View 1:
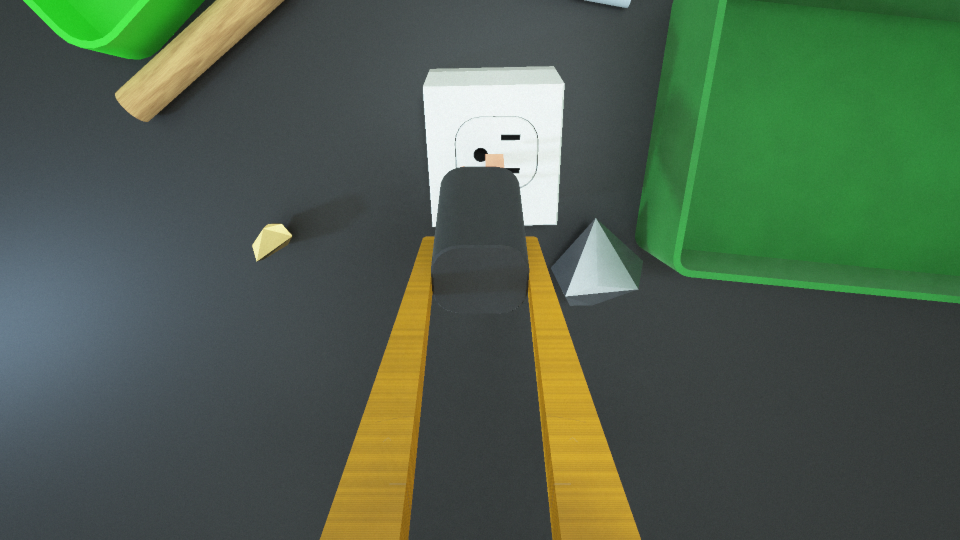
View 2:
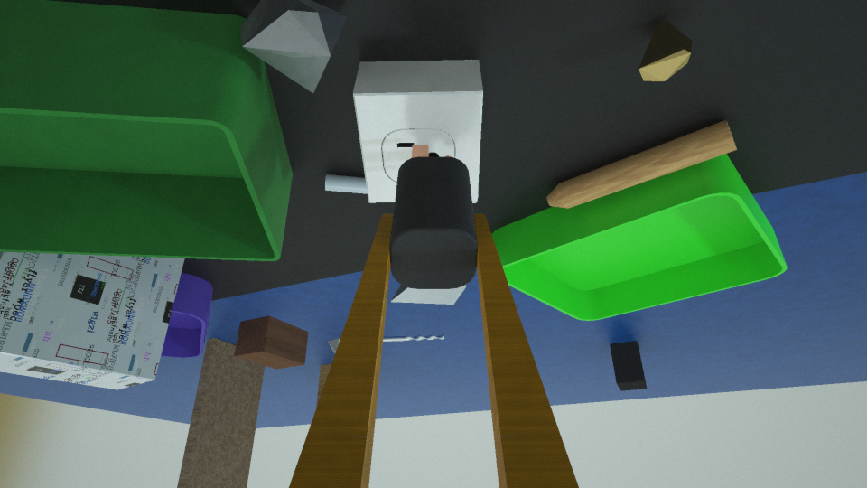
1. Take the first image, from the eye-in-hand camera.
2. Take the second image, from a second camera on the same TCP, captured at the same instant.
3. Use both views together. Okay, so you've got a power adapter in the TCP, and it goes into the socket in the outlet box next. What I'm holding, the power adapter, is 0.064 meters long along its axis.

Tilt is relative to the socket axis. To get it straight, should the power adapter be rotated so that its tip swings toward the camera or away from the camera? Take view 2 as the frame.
Toward the camera
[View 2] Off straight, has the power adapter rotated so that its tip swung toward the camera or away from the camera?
Away from the camera
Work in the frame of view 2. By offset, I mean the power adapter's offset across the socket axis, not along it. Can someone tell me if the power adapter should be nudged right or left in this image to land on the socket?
It should be nudged left.
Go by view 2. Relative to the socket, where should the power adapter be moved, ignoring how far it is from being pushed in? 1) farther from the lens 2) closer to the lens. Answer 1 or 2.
1
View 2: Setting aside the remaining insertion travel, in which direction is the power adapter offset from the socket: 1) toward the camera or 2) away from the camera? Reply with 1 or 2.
1
